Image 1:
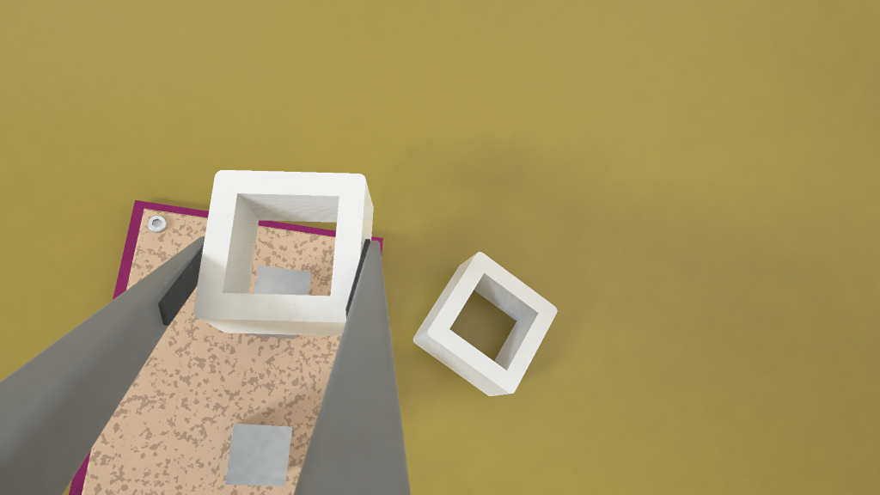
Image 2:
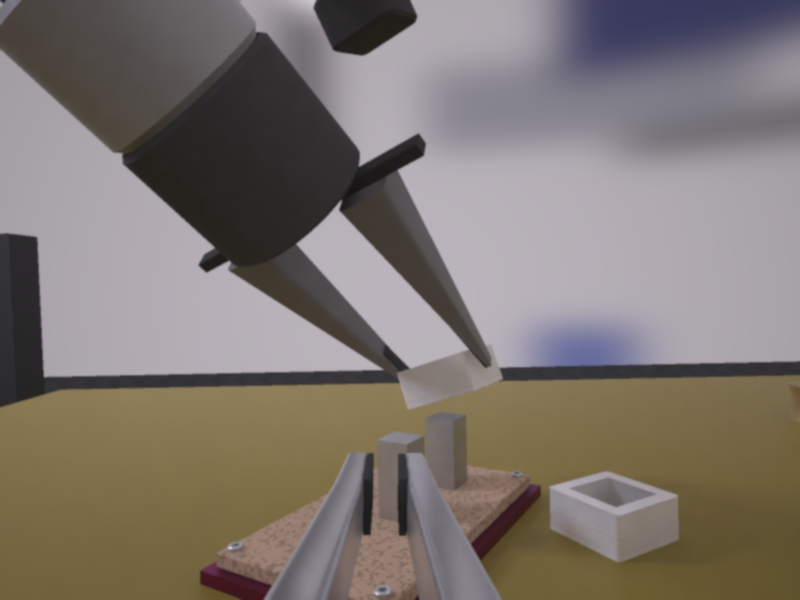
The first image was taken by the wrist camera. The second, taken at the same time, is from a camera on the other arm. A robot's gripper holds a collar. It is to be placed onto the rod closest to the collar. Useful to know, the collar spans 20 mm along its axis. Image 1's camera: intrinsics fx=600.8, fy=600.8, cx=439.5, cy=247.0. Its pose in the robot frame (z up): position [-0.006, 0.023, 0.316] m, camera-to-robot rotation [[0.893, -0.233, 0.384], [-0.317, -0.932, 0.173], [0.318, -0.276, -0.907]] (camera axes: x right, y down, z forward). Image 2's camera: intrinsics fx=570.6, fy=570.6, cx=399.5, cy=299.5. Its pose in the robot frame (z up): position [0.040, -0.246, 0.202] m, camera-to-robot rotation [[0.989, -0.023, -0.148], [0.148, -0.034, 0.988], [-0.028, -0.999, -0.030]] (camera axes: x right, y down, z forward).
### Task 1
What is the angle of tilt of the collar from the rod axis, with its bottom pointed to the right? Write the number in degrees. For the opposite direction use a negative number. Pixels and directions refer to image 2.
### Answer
16

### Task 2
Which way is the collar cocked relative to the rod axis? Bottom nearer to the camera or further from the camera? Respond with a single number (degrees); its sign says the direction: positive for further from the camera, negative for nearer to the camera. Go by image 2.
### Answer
-9

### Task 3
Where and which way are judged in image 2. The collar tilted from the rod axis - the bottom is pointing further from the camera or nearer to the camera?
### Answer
nearer

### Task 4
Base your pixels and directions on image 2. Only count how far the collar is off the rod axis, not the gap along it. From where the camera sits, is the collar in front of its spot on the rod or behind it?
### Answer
behind

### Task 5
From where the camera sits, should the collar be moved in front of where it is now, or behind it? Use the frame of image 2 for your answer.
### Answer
in front

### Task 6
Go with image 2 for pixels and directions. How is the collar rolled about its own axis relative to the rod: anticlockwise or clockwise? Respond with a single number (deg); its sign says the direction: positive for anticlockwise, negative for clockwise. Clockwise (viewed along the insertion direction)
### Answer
1
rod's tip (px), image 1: (281, 294)
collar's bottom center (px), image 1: (299, 265)
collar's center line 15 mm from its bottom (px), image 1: (287, 249)
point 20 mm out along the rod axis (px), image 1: (287, 279)
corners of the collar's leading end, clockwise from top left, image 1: (239, 198), (373, 202), (364, 337), (219, 332)
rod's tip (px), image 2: (445, 416)
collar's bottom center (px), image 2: (456, 394)
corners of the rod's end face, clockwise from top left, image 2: (425, 418), (439, 411), (465, 414), (452, 421)
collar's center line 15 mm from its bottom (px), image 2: (448, 367)
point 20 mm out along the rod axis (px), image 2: (444, 379)
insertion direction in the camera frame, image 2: [0.03, 1.00, 0.03]
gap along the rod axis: 10.9 mm
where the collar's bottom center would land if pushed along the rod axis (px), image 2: (457, 414)
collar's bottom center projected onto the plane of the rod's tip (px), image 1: (296, 274)

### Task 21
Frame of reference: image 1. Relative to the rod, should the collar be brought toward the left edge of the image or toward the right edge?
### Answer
It should be brought toward the left edge.

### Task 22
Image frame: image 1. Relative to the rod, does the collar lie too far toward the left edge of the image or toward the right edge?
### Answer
It lies too far toward the right edge.
